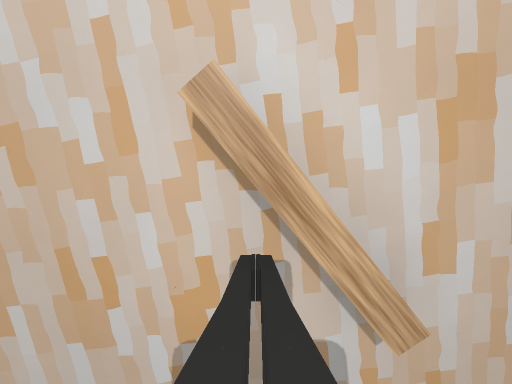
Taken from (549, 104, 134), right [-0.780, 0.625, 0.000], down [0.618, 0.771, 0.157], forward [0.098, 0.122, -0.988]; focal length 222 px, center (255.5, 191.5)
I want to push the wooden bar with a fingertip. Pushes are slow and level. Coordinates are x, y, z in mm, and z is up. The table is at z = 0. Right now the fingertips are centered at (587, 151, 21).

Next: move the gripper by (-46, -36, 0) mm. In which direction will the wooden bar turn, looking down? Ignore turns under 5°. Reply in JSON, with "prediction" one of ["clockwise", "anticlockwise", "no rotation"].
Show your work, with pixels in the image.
The push goes from (255, 268) to (282, 162).
In the image, it goes mostly up.
The center of mass is at (309, 217). Projected to the push's height, it's at (312, 221).
The push's line passes left of the center of mass.
Pushing up, left of the center of mass, turns it clockwise.
Answer: {"prediction": "clockwise"}
